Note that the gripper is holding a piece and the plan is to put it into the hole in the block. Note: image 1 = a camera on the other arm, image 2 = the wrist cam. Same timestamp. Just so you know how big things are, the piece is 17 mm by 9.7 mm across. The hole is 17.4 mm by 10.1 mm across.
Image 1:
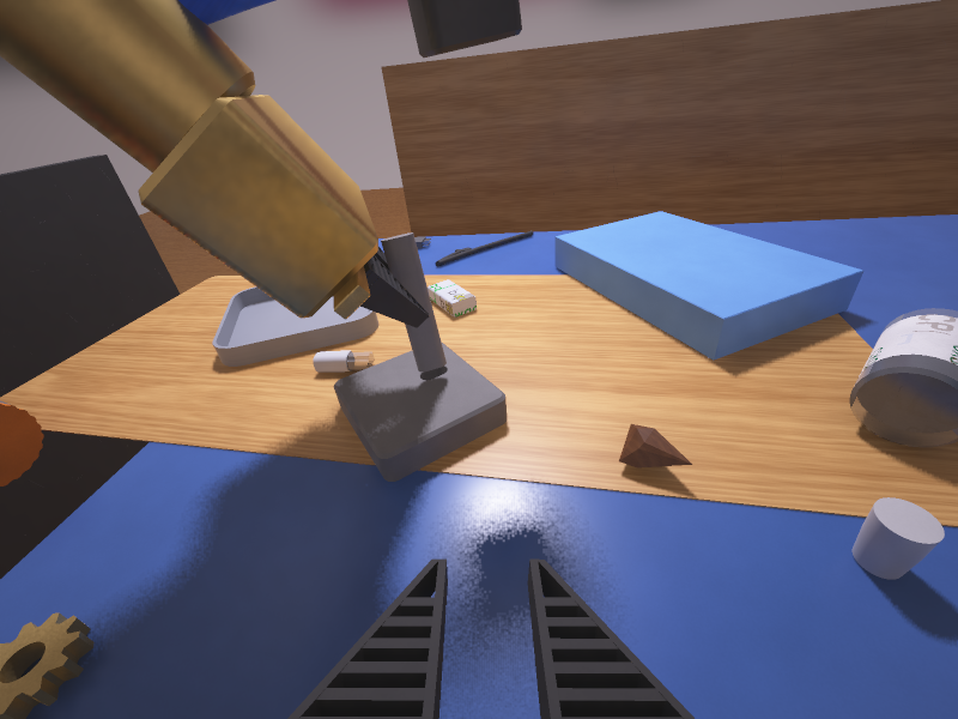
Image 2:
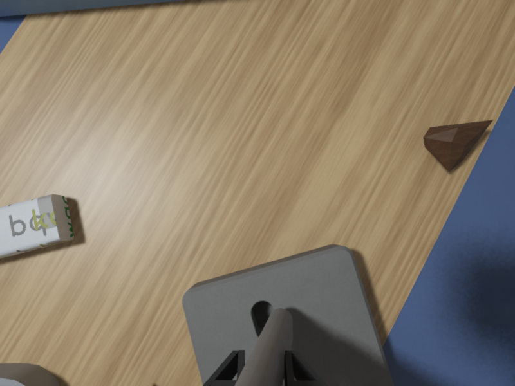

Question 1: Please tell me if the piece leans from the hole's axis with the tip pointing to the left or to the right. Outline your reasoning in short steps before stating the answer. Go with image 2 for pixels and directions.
Tip at x=280, y=328
30 mm back along its center line: x=269, y=361
If it were straight, that would be at x=287, y=356
The difference has a component of 18.4 px to the left
At about 3.07 px/mm, that's 18.4 / 3.07 = 6.0 mm
Its back end leans asin(6.0 / 30) = 12° that way, so its tip points to the right
Final answer: Right
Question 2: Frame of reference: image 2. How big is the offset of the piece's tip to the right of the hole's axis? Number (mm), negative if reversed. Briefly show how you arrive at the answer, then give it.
Tip at x=280, y=328, hole at x=264, y=321
Gap along the axis ≈ 8.8 mm
Pushed straight in, it lands at x=279, y=322
Its miss has a component of 14.1 px to the right
Scale that way ≈ 2.27 px/mm
Offset = 14.1 / 2.27 = 6.2 mm
Final answer: 6.2
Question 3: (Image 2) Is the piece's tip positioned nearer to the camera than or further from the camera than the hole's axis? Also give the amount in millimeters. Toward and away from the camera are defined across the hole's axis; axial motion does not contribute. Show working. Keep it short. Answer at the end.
Image 2: tip at x=280, y=328, hole at x=264, y=321
Image 1: tip at x=432, y=366, hole at x=433, y=372
Let g be the gap along the axis, d the offset away from image 2's camera, and s the offset to the right in image 2
s ≈ 6.2 mm
In image 2 it looks 3.6 mm out along the axis: 0.26 g + 0.96 d - 0.07 s = 3.6
In image 1 it looks 3.6 mm out along the axis: 0.82 g - 0.15 d - 0.55 s = 3.6
Solving: g = 8.9 mm, d = 1.8 mm
Final answer: 1.8 mm further
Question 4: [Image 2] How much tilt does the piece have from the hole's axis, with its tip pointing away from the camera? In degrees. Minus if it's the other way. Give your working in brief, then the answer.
Tip at x=280, y=328
30 mm back along its center line: x=269, y=361
If it were straight, that would be at x=287, y=356
The difference has a component of 2.2 px further from the camera
At about 3.21 px/mm, that's 2.2 / 3.21 = 0.7 mm
Its back end leans asin(0.7 / 30) = 1° that way, so its tip points nearer to the camera
Final answer: -1
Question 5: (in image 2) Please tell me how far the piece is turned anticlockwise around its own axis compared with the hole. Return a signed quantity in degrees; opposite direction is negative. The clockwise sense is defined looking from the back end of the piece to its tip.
-16
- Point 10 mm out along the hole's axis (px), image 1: x=431, y=358
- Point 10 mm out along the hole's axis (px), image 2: x=265, y=327
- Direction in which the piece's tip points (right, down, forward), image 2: [0.19, 0.05, 0.98]
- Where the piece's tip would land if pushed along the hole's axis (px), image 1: x=434, y=378
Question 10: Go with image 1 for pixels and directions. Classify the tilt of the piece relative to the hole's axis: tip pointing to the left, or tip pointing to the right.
Right
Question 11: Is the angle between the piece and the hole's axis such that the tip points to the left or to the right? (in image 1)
Right
